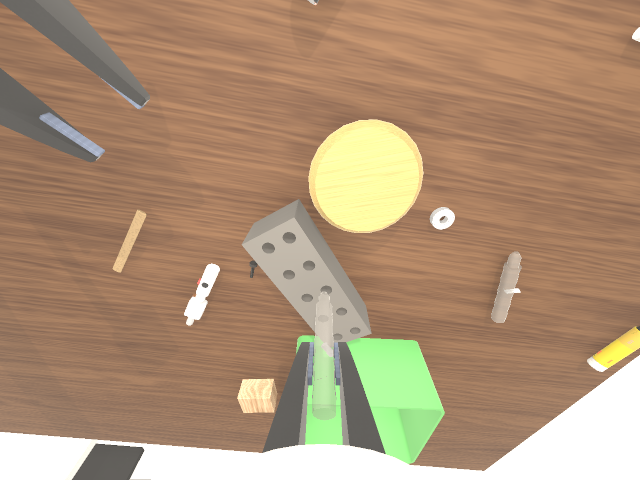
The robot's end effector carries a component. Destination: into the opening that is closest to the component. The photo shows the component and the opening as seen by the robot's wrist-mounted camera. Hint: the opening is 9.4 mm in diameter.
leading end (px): [324, 293]
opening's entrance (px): [326, 290]
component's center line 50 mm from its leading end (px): [324, 351]
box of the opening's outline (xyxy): [320, 285, 332, 294]
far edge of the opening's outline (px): [326, 294]
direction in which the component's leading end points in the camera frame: [0.01, -0.51, 0.86]
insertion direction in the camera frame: [0.01, -0.51, 0.86]
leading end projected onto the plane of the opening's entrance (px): [324, 286]

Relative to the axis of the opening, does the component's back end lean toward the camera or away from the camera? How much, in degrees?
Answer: 0°

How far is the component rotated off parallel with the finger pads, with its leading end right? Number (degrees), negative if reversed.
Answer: 0

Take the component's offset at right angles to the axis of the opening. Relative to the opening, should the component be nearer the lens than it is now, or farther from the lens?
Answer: Farther
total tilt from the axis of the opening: 0°
